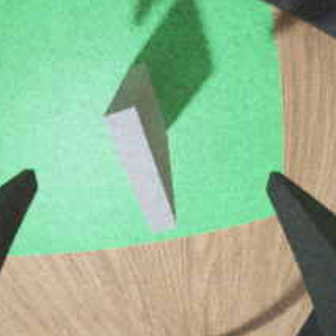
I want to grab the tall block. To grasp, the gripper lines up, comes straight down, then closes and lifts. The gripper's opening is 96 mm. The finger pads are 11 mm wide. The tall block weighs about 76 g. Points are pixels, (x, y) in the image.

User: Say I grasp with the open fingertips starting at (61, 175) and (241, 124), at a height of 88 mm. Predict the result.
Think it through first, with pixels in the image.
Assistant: Way in: clear.
The fingers overlap it by 24 mm from their tips.
Width at the pads: 12 mm
Once gripped, the pads press on it head-on.
Weight: about 76 g
Center of mass: (147, 127), 1 mm horizontally from the middle of where it's gripped
The pads can hold that.
Answer: It's held firmly, and lifts cleanly.
